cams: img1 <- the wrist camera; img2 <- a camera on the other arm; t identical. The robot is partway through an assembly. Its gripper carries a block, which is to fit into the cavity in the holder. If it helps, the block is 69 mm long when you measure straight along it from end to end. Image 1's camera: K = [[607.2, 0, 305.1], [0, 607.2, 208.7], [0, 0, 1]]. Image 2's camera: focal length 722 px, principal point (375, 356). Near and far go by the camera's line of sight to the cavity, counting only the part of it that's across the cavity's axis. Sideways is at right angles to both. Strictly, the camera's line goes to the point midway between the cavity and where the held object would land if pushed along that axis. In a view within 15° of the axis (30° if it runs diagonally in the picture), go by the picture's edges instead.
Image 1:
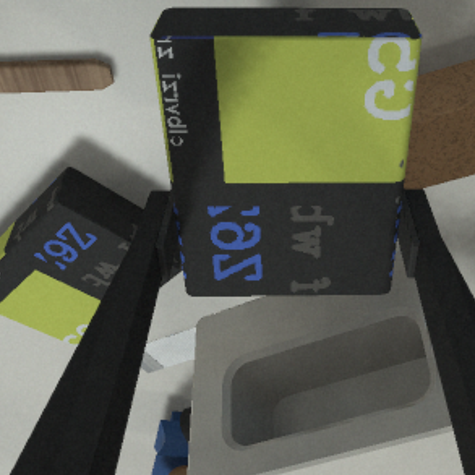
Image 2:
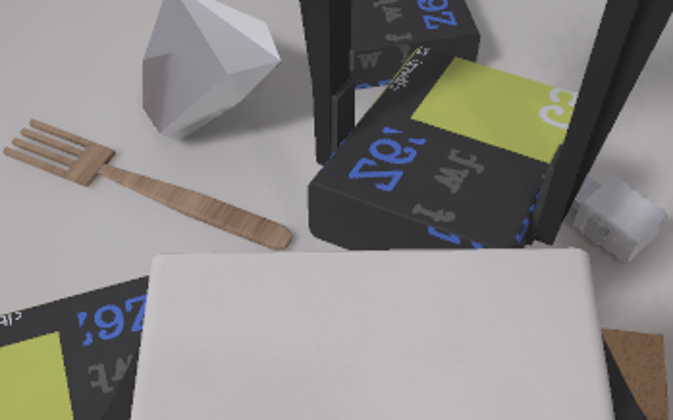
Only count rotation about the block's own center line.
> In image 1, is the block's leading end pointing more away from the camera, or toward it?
away

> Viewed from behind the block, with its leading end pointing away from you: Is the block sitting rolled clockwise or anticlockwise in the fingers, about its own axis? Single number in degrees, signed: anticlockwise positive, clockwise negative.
0

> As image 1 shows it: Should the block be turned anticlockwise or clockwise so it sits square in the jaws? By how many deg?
0 degrees

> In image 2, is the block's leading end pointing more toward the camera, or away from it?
toward
